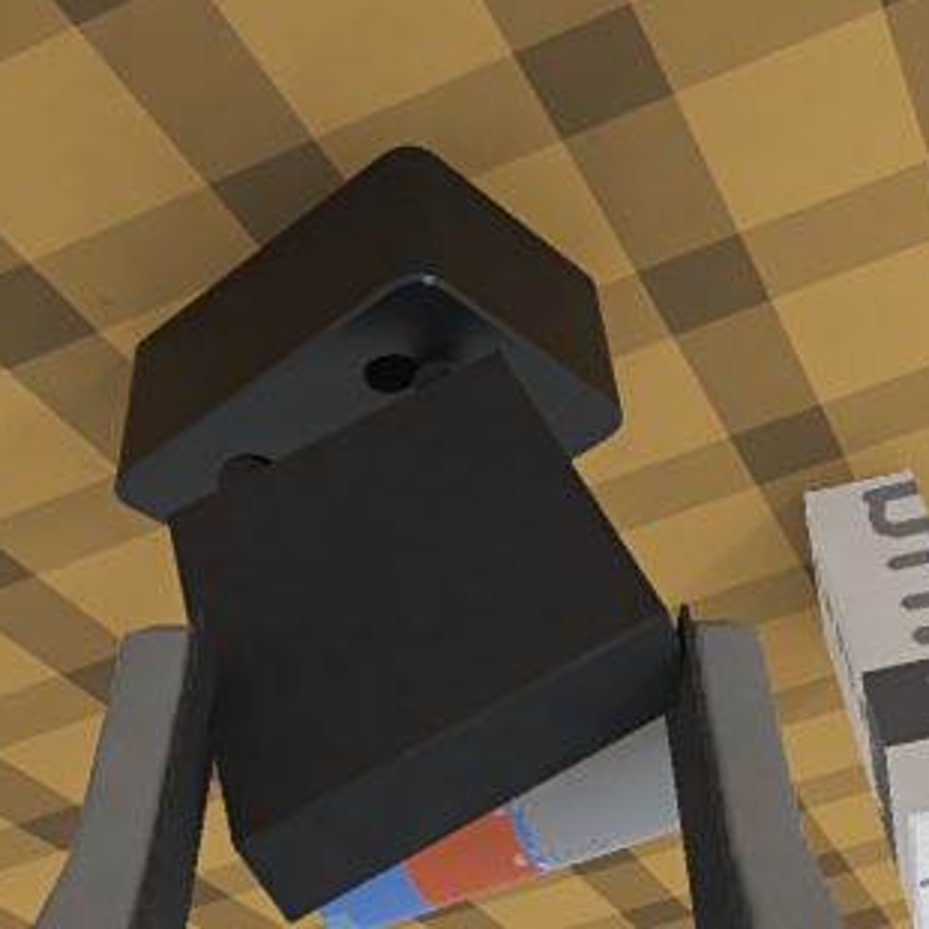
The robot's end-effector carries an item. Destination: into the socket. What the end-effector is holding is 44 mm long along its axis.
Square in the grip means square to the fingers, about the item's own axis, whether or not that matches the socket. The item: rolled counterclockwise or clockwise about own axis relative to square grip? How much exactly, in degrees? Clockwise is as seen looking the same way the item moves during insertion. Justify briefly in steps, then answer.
Across its tip, its midline runs from [216, 486] to [455, 367]
Square in the fingers, that would run from [205, 451] to [462, 402]
So it's rolled about 20° counterclockwise
Final answer: counterclockwise, 20°

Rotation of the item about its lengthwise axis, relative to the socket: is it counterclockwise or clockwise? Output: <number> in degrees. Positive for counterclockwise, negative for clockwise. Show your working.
Across its tip, its midline runs from [216, 486] to [455, 367]
Matched to the socket, that would run from [252, 519] to [425, 331]
So it's rolled about 26° clockwise
Final answer: -26

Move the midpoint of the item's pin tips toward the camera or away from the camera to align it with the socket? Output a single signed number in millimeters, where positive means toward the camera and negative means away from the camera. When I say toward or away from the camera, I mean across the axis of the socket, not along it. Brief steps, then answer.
Tip at [337, 426], socket at [318, 424]
Gap along the axis ≈ 4.0 mm
Pushed straight in, it lands at [337, 394]
Its miss has a component of 29.4 px toward the camera
Scale that way ≈ 6.29 px/mm
Offset = 29.4 / 6.29 = 4.7 mm
Final answer: -4.7

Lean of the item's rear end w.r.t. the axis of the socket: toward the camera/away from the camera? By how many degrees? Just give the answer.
toward, 16°
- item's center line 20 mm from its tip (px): [391, 556]
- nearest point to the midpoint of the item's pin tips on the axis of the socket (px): [318, 455]
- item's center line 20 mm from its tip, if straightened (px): [338, 605]
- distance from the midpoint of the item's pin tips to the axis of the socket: 5.1 mm
